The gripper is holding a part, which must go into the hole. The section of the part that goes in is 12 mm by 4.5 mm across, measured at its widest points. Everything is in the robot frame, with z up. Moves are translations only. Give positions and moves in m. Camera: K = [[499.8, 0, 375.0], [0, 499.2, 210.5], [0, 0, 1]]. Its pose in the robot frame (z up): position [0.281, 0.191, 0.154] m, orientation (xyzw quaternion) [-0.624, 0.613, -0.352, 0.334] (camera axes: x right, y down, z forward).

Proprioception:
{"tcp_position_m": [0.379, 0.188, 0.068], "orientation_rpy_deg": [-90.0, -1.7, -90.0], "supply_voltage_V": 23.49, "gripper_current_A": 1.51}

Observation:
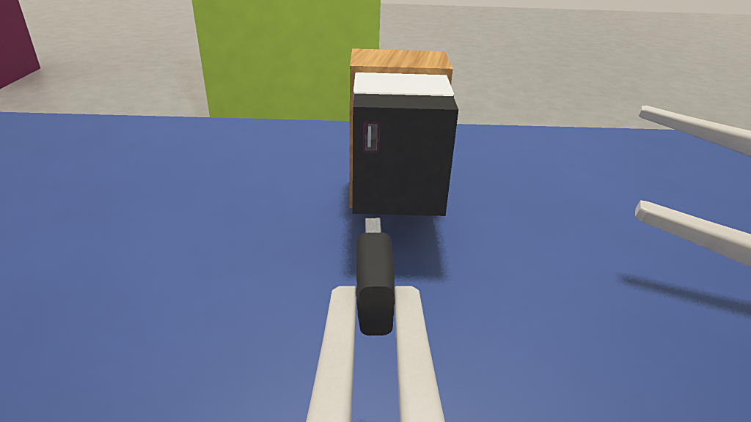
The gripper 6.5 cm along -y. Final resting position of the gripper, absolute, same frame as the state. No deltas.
[0.379, 0.123, 0.068]
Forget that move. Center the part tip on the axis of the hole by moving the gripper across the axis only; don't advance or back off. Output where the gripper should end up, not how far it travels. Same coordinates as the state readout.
[0.379, 0.189, 0.066]
